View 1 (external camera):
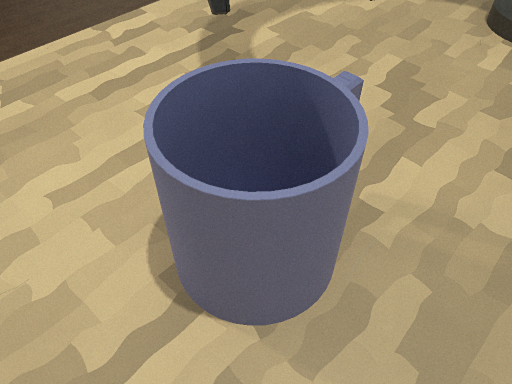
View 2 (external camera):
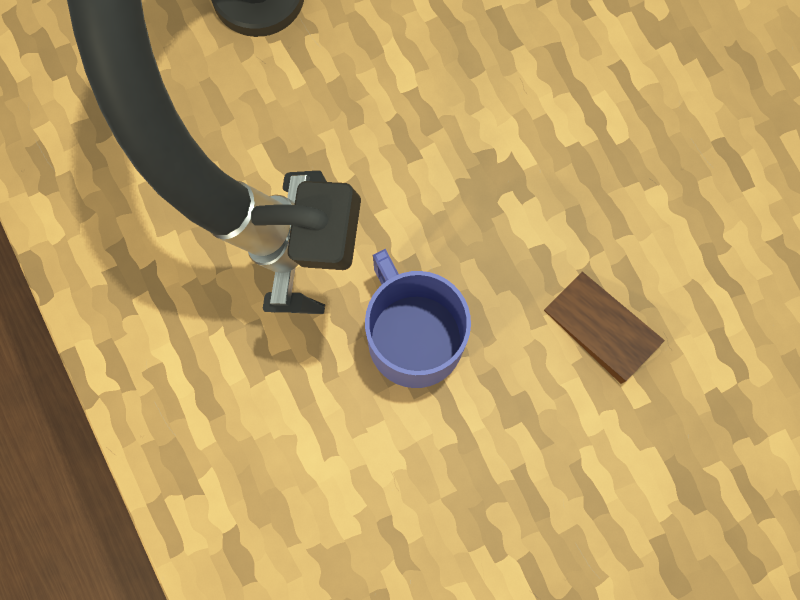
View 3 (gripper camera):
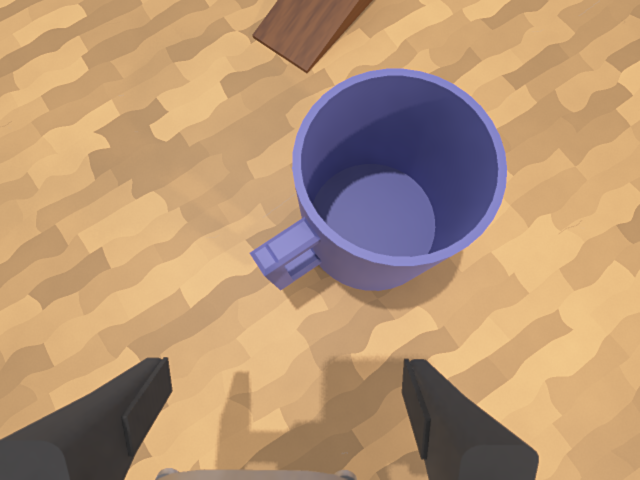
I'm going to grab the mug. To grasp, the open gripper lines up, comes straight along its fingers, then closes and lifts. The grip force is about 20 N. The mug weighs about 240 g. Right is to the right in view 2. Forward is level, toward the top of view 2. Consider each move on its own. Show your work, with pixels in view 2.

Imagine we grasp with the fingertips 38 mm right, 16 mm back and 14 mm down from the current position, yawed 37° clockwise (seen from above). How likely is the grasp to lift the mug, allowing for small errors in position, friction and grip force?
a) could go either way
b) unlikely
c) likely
Open fingertips: (338, 314) and (406, 247)
Their height above the table: 80 mm
Way in: clear.
The fingers overlap it by 2 mm from their tips.
They meet a corner or a slope.
That's too steep for friction to hold.
Answer: b

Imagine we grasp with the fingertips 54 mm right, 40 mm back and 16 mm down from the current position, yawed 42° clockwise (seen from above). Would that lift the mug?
Open fingertips: (355, 340) and (428, 278)
Their height above the table: 79 mm
Way in: a finger hits the mug at (425, 272).
Answer: No
